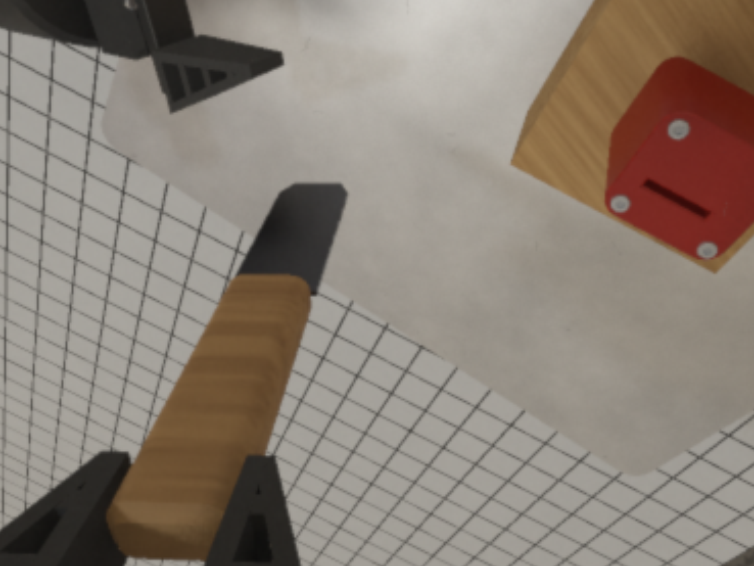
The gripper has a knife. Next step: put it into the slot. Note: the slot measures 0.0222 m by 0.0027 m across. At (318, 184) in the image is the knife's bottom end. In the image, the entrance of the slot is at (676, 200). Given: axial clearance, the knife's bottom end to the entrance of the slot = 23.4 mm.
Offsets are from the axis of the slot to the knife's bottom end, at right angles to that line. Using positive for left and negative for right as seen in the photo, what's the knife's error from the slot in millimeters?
+106.0 mm
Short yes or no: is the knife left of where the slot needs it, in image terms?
Yes
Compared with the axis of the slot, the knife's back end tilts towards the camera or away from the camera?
Towards
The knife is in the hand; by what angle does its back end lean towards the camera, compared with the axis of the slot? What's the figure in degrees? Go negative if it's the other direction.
9.7
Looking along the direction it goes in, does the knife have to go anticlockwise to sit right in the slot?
No
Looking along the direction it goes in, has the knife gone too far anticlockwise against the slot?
Yes
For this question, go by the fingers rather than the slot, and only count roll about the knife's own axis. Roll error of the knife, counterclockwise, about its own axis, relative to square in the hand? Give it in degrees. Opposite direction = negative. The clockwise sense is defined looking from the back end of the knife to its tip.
0.0
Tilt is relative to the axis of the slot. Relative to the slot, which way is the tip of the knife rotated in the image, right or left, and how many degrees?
Left, 10.6 degrees
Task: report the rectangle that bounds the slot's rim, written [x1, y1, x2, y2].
[642, 179, 711, 220]
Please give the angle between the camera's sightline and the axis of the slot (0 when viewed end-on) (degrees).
29.7
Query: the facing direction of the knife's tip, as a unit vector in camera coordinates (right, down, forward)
[0.06, -0.51, 0.86]
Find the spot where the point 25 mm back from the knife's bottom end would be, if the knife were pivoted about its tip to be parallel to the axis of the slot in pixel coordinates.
(286, 226)
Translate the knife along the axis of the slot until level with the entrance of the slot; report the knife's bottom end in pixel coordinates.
(343, 151)
